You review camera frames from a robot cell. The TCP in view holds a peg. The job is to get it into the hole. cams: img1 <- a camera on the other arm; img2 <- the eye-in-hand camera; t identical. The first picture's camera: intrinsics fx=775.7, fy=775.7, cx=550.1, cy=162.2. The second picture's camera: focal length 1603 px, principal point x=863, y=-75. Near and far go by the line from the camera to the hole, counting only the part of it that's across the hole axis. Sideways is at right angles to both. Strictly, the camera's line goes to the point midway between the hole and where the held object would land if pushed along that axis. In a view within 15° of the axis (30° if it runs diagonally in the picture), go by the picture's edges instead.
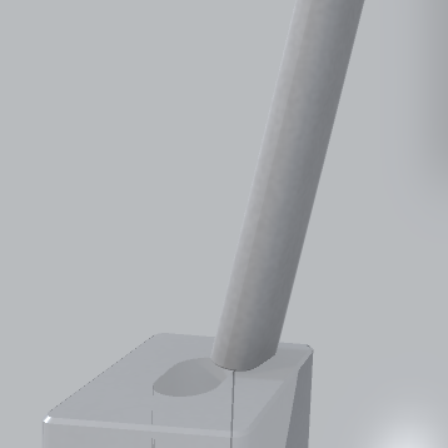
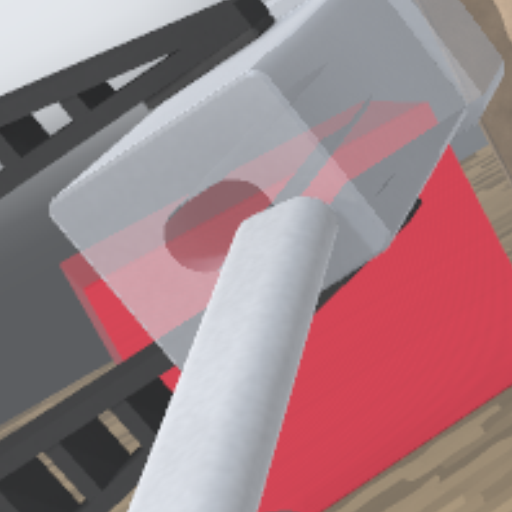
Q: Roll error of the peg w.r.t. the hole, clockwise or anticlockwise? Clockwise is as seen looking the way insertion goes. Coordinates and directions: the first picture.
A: Clockwise
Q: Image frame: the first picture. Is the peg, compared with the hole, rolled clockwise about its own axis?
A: Yes
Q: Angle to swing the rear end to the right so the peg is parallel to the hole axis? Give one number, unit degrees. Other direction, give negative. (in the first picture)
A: -10
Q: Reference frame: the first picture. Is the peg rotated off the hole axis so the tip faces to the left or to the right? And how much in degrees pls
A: Left, 10 degrees
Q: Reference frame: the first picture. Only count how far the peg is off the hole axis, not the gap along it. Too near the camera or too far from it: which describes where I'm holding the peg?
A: Too far from it.
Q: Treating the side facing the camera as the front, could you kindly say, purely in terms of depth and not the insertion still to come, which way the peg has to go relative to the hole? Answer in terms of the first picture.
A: Toward the front
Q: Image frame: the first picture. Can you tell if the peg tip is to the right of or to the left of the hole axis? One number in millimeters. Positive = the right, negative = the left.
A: 4.9
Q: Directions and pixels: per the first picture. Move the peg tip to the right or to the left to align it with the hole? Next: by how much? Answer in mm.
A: Left, 4.9 mm
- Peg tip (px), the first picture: x=244, y=355
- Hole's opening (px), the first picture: x=195, y=375
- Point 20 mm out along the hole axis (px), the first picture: x=200, y=193
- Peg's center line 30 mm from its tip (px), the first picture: x=306, y=100
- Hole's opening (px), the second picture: x=219, y=226
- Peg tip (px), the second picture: x=287, y=230
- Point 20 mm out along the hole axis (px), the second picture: x=124, y=338
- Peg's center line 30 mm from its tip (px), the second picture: x=205, y=473
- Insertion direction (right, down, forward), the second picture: [-0.04, -0.23, 0.97]
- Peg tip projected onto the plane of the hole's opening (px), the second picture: x=289, y=227
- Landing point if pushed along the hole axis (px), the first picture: x=243, y=360
